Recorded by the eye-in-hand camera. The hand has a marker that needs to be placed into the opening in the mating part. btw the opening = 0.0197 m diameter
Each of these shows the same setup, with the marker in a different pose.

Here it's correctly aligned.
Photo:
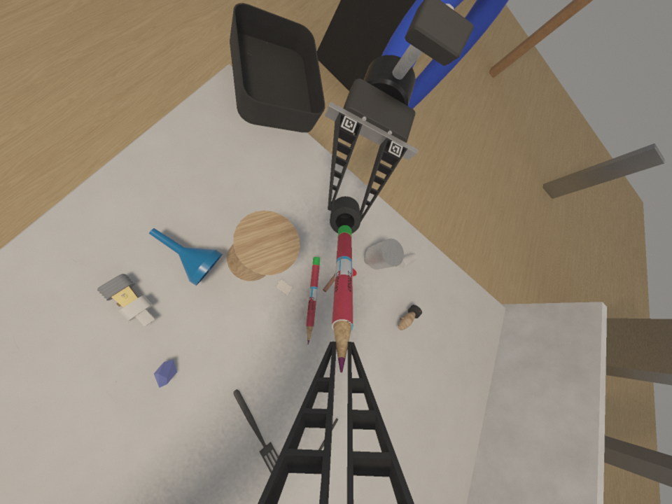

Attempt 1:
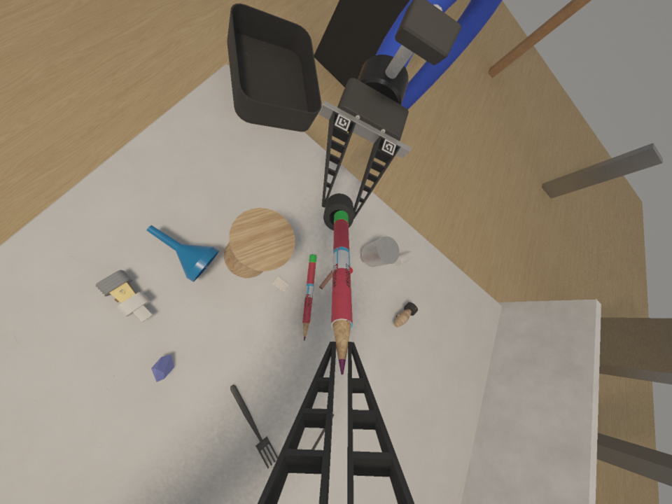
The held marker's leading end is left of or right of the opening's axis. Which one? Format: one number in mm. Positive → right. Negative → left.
2.5

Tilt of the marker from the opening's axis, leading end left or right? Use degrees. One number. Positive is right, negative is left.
-2

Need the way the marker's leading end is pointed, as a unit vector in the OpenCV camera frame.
[0.01, -0.66, 0.75]

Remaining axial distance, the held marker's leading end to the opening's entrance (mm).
26.7 mm

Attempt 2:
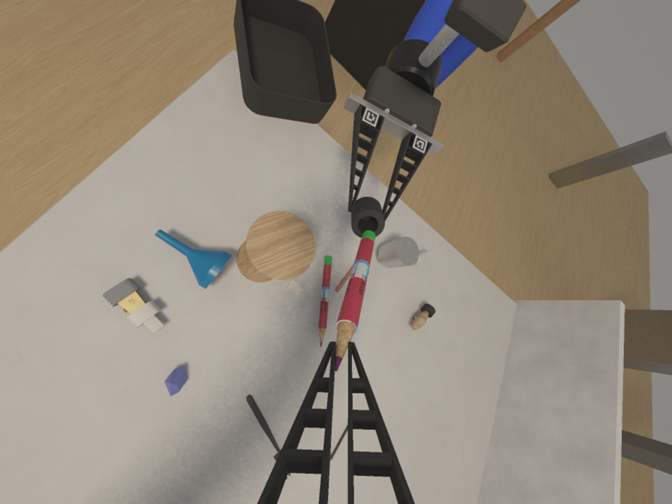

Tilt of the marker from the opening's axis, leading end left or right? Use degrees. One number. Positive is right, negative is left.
9

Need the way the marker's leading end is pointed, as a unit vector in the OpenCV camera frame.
[0.22, -0.52, 0.83]

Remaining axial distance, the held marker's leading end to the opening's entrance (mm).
2.8 mm

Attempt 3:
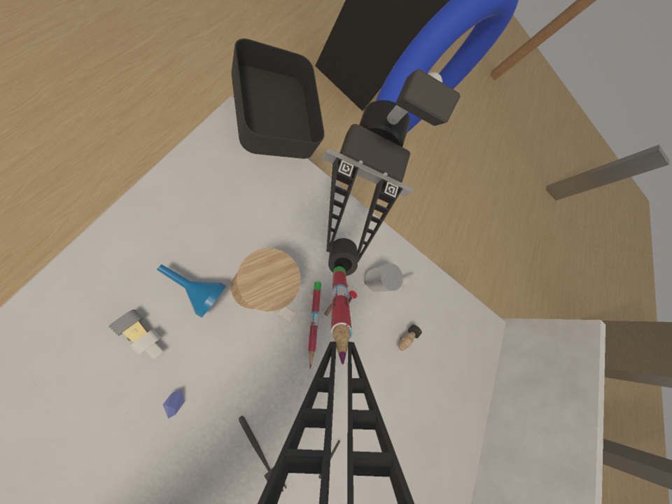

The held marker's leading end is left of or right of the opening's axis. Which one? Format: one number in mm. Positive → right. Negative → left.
-3.6

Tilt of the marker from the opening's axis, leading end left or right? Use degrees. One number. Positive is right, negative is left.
-2

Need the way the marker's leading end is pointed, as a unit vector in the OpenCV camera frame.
[0.00, -0.24, 0.97]

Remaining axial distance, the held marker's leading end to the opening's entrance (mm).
12.5 mm

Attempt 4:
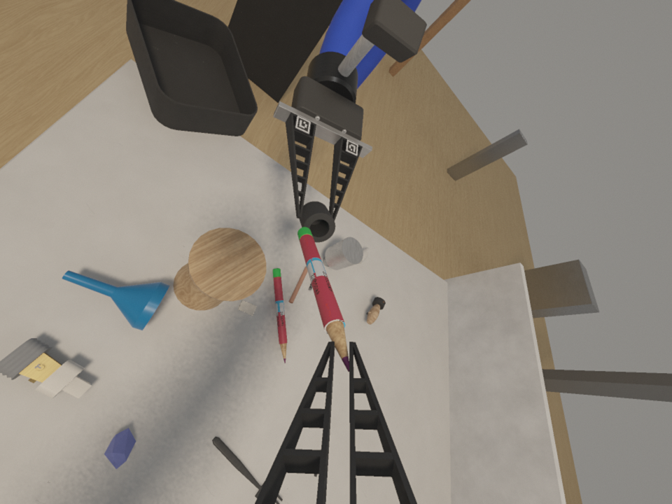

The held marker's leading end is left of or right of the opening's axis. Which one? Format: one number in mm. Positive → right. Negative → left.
-15.6

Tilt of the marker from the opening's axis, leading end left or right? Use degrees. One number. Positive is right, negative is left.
0

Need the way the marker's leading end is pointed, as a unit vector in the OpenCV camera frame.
[-0.25, -0.54, 0.80]

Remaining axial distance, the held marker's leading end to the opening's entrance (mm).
1.0 mm
